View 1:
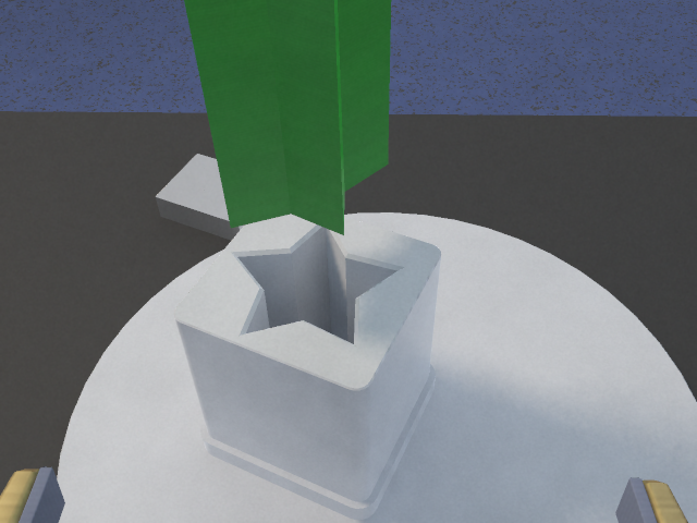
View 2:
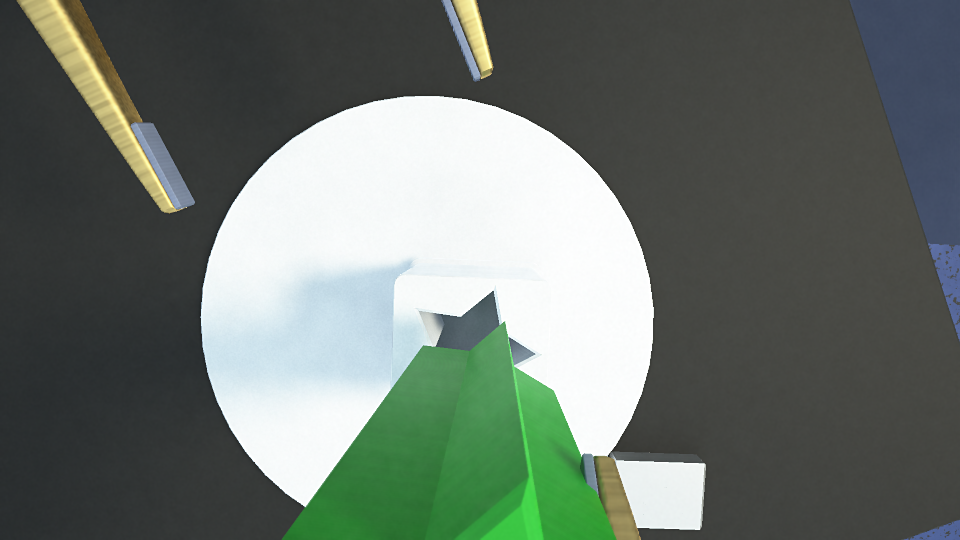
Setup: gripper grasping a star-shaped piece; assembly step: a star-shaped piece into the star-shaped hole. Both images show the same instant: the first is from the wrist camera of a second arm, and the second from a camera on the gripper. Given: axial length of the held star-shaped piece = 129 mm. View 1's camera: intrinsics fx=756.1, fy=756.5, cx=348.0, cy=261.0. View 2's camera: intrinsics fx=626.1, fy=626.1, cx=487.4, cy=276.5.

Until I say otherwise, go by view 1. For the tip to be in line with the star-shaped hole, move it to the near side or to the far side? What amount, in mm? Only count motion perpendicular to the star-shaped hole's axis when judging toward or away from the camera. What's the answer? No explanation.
6.3 mm to the near side
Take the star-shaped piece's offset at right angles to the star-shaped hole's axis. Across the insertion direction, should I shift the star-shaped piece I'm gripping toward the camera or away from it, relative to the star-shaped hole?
I should shift it toward the camera.
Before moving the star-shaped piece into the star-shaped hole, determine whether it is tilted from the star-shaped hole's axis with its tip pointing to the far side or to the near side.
Far side
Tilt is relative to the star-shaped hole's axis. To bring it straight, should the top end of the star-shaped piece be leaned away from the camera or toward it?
Lean it 3 degrees away from the camera.
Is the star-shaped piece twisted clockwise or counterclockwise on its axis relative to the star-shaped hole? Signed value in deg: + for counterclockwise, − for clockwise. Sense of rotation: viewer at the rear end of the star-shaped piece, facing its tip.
1
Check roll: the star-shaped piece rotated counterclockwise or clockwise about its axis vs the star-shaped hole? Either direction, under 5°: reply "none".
none
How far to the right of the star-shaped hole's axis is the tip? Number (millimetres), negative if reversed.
-1.1
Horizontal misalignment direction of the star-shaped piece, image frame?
left
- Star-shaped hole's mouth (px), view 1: x=311, y=280
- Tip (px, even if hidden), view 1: x=299, y=182
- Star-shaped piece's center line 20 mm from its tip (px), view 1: x=292, y=114
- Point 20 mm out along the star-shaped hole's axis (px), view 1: x=307, y=224
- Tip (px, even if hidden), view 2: x=481, y=387
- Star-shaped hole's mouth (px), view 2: x=470, y=351
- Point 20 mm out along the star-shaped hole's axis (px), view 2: x=468, y=365
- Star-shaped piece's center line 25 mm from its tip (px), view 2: x=479, y=409
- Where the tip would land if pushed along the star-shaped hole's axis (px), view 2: x=482, y=366
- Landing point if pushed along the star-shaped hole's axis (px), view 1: x=306, y=263
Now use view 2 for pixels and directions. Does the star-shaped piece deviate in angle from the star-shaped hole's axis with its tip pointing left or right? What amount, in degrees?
1° right
